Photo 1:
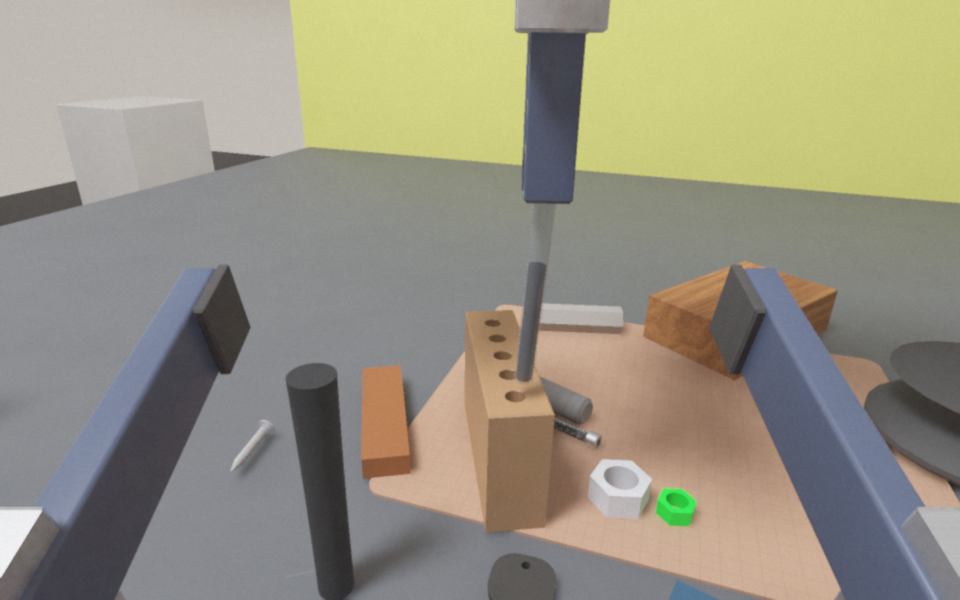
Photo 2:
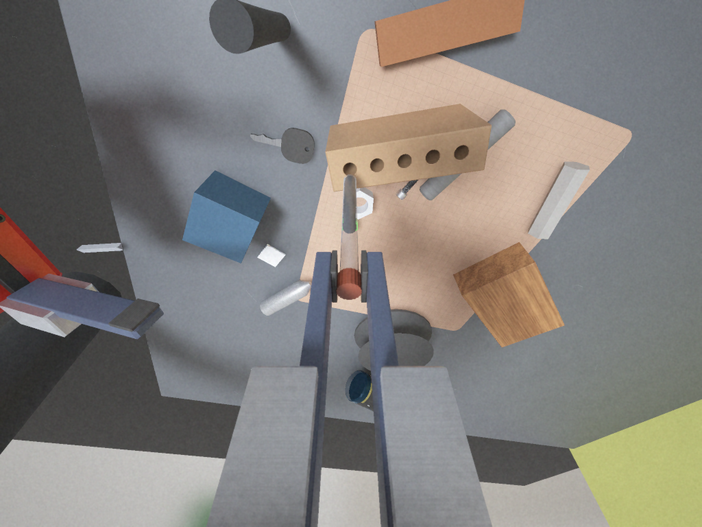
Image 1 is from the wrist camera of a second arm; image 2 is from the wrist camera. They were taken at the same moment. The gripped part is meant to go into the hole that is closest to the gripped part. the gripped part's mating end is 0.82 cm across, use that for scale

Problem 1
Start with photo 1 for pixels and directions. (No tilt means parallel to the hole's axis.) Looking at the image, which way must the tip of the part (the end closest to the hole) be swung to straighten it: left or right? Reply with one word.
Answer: right
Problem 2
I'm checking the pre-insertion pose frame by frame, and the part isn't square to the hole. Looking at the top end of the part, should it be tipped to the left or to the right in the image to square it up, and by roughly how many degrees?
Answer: To the left, about 3°
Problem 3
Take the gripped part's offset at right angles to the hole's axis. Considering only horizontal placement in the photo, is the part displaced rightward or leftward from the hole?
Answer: It's displaced rightward.
